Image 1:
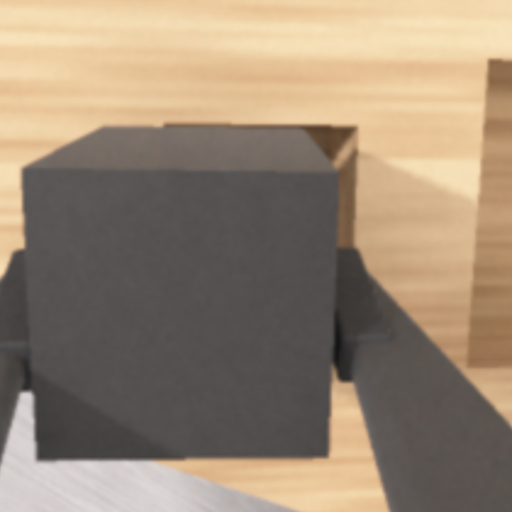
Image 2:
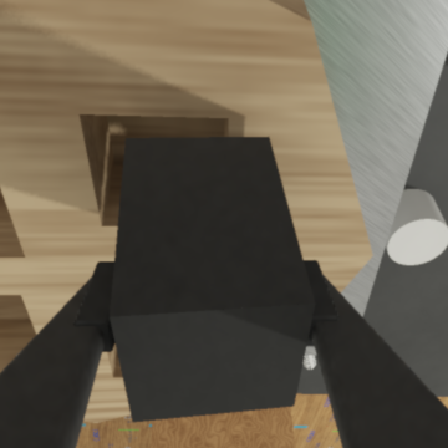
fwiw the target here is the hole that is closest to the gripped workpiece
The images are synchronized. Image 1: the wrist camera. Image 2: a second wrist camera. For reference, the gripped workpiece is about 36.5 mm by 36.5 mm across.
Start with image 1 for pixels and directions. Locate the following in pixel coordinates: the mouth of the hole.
x=261, y=220

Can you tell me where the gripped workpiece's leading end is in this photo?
x=204, y=224

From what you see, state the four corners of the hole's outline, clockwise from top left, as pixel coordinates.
x=163, y=122, x=358, y=125, x=351, y=310, x=165, y=313

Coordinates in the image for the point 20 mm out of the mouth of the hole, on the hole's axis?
x=271, y=241

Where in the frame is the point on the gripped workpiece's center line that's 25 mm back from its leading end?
x=197, y=255

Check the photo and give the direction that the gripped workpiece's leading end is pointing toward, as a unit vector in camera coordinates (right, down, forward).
[-0.06, -0.23, 0.97]

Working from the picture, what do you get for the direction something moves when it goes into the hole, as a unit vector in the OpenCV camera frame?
[-0.12, -0.21, 0.97]

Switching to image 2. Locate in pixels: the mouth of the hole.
x=160, y=176

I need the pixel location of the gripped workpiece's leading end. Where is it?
x=200, y=194

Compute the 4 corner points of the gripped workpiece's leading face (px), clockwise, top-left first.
x=125, y=138, x=269, y=136, x=260, y=239, x=139, y=245

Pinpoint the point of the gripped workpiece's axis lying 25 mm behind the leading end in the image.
x=205, y=256

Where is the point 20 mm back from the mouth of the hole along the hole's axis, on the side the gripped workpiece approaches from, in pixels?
x=155, y=222

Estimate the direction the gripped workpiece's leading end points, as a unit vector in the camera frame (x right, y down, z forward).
[-0.16, -0.69, 0.70]

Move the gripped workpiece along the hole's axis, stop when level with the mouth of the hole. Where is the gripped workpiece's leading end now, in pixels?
x=200, y=178

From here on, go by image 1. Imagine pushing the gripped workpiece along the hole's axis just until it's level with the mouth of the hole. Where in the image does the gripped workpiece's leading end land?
x=203, y=217

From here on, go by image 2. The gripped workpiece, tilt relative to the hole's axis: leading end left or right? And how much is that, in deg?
3° left

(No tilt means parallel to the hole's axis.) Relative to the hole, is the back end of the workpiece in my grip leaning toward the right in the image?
Yes

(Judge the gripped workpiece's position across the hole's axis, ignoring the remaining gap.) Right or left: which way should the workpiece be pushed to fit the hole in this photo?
It should be pushed to the left.

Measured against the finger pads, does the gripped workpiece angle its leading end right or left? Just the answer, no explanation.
Left

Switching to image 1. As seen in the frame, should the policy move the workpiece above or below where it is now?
Below
